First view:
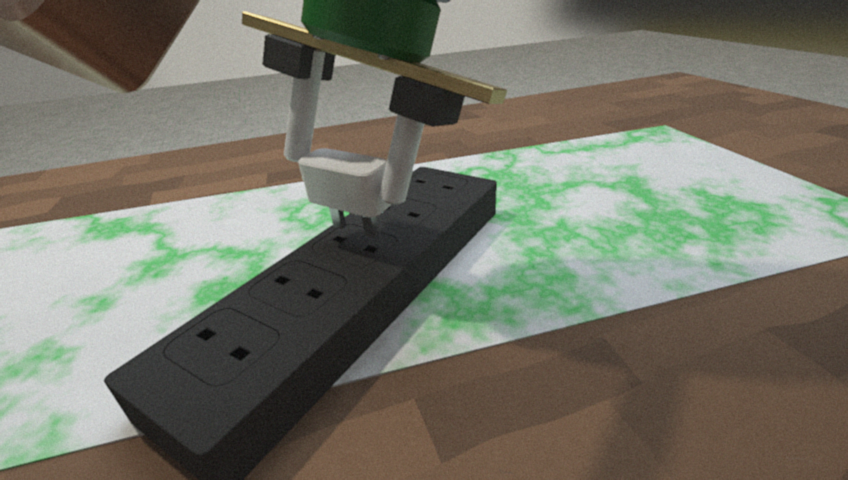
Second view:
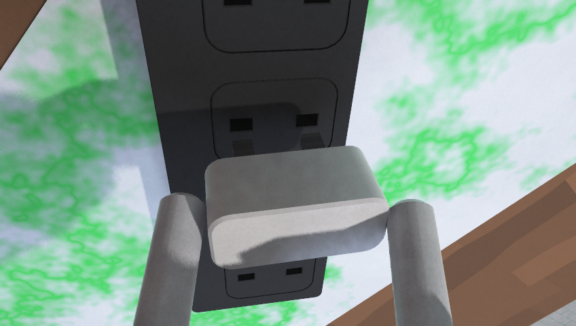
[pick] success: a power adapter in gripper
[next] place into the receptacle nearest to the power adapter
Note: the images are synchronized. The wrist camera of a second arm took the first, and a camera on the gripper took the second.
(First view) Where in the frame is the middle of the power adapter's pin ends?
(355, 231)

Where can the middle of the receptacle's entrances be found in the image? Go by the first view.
(354, 243)

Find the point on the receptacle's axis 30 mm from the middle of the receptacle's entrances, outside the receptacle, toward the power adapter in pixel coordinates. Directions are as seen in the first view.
(346, 194)

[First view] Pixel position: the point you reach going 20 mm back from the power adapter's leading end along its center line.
(349, 198)

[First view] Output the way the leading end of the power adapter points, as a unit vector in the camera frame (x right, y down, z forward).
[0.07, 0.83, 0.55]

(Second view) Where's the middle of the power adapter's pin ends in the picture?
(276, 140)

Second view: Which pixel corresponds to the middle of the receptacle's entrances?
(274, 123)

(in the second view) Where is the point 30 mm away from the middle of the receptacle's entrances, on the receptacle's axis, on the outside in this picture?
(290, 185)

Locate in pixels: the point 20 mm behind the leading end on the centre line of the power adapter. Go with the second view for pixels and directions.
(286, 181)

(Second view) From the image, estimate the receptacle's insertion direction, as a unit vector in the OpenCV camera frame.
[-0.17, -0.65, 0.74]

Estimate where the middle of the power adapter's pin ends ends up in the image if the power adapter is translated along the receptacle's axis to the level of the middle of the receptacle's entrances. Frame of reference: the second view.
(272, 127)

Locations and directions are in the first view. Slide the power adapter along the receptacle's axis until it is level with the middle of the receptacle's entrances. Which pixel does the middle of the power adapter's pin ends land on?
(357, 242)

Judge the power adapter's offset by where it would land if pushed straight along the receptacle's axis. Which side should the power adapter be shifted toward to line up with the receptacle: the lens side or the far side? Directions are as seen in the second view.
the lens side

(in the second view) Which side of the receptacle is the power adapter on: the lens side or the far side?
the far side

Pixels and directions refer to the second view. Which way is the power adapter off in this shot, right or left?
It's off to the left.

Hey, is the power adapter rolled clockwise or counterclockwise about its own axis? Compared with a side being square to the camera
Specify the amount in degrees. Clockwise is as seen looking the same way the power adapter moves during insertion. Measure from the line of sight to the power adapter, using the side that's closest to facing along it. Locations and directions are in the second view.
12° clockwise

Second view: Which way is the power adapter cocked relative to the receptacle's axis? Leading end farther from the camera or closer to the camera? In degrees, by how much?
2° farther

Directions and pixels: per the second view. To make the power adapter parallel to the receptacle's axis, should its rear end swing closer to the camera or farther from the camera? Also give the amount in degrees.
2° farther

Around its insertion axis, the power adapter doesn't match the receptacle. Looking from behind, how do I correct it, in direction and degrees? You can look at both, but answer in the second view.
Clockwise by 2°

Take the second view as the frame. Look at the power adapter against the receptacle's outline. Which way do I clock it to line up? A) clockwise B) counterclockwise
A

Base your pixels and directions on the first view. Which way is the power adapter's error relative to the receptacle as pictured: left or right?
Right

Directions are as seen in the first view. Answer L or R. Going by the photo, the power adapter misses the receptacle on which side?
R
